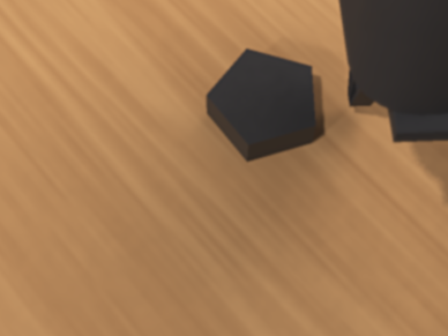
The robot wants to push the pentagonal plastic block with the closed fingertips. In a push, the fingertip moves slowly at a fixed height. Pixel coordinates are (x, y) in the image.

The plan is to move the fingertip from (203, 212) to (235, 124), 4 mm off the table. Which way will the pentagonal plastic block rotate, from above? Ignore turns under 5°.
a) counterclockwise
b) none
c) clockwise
c
